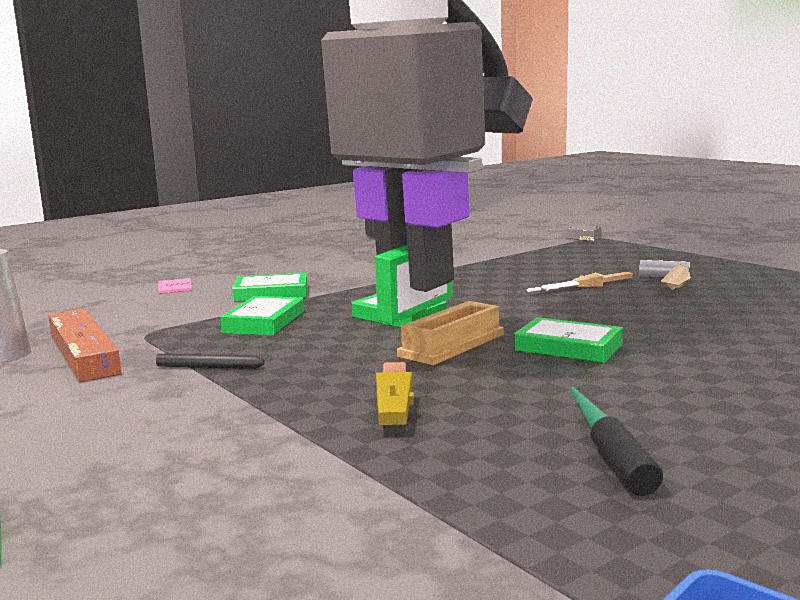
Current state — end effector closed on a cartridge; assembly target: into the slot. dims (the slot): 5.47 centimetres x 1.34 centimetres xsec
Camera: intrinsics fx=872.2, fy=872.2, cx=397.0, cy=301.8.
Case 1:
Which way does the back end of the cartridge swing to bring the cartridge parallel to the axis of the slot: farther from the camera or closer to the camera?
farther
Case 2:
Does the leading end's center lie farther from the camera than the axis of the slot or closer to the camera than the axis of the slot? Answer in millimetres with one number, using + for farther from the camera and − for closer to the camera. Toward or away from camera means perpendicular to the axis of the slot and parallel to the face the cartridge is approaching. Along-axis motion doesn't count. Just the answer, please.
-22.8
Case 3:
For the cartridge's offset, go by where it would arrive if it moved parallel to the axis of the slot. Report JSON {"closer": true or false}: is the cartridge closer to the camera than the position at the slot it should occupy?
{"closer": true}
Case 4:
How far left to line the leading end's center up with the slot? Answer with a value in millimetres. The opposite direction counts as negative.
-19.7
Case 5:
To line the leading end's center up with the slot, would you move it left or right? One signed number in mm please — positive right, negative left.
19.7
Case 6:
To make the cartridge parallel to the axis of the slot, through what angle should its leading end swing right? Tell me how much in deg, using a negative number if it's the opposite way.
0
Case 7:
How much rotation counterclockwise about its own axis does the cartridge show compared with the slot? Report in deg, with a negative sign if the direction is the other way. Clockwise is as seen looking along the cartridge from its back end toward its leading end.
0
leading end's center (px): (416, 309)
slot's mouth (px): (451, 315)
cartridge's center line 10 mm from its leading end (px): (415, 291)
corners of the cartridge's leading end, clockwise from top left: (379, 320), (438, 295), (450, 298), (391, 324)
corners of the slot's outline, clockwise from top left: (411, 325), (470, 303), (488, 306), (430, 329)
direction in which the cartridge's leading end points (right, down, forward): [0.03, 0.94, 0.34]
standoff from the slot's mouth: 10.8 mm
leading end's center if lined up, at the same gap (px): (451, 297)
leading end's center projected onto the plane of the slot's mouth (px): (416, 328)
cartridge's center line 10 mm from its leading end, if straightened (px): (415, 291)
